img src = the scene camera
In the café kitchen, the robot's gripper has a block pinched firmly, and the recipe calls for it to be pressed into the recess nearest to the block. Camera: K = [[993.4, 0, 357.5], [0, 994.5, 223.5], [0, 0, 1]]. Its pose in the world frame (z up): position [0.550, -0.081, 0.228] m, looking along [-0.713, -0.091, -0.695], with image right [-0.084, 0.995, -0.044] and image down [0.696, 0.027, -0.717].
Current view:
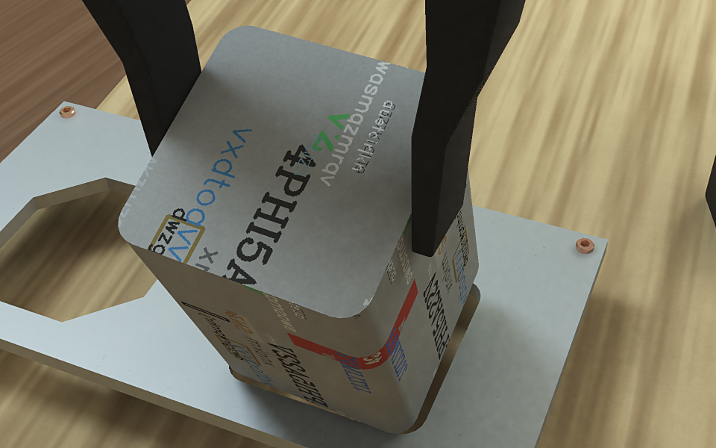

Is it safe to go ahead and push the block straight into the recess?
Not yet. Swing the block's tail end 7° right and 19° away from the camera, pivoting on its lower end. Turn it 2° counterclockwise, as seen from its tail end. Move the block 1.0 mm right and 1.8 mm away from the camera. Then slide it straight in.
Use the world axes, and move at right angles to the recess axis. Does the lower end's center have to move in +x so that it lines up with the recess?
no
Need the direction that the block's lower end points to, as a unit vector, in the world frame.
[-0.33, 0.08, -0.94]
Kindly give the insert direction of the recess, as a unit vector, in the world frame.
[0.00, 0.00, -1.00]
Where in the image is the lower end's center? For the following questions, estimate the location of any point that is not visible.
[352, 309]
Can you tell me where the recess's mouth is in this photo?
[357, 328]
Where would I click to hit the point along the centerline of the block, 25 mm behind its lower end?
[336, 269]
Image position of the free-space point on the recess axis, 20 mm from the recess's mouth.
[354, 277]
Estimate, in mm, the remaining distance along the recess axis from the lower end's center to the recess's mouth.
9.9 mm
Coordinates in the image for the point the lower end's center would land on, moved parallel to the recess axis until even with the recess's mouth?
[354, 333]
